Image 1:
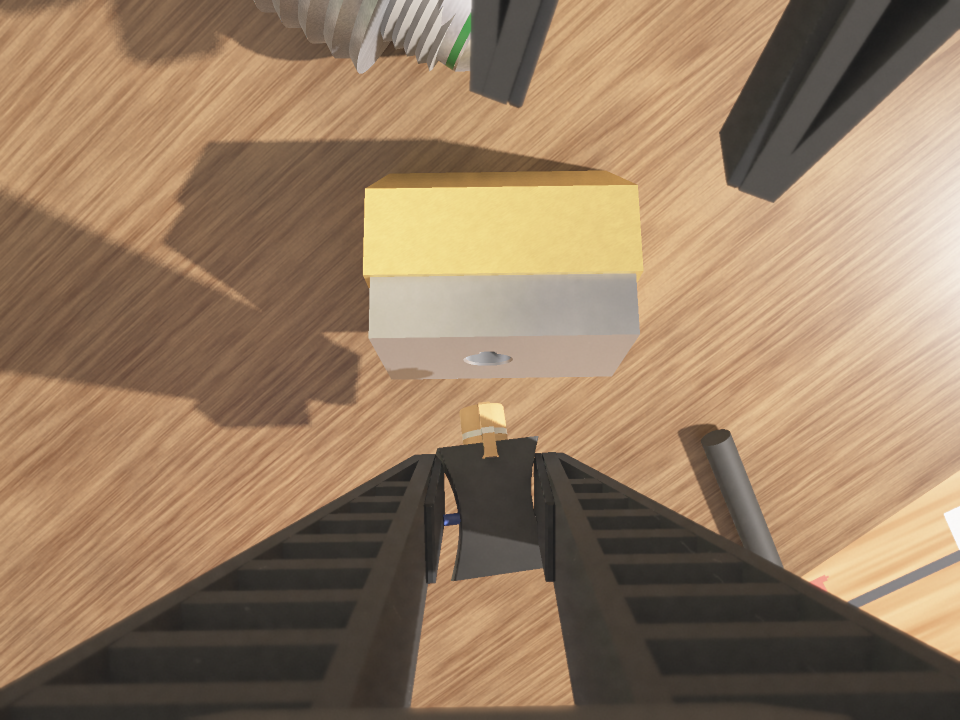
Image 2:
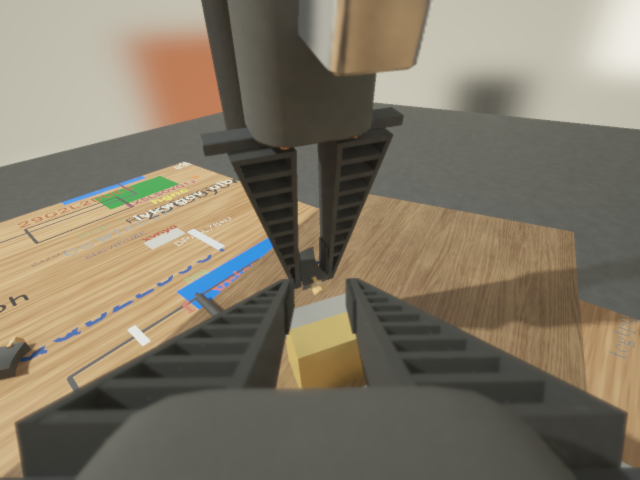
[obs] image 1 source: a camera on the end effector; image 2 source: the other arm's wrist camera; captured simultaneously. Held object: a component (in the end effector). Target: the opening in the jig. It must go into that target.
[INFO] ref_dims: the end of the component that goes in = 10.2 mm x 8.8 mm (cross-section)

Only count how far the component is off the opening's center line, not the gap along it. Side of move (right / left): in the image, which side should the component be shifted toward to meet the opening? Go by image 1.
Right

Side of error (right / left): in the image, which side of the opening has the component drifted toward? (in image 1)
Left

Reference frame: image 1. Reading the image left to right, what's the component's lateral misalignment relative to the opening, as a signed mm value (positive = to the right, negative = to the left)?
-2 mm

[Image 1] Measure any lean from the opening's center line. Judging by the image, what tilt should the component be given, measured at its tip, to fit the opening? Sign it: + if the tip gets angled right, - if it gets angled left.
7°

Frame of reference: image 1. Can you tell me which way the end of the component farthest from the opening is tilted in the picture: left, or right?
Right

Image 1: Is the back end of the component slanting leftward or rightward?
It slants rightward.
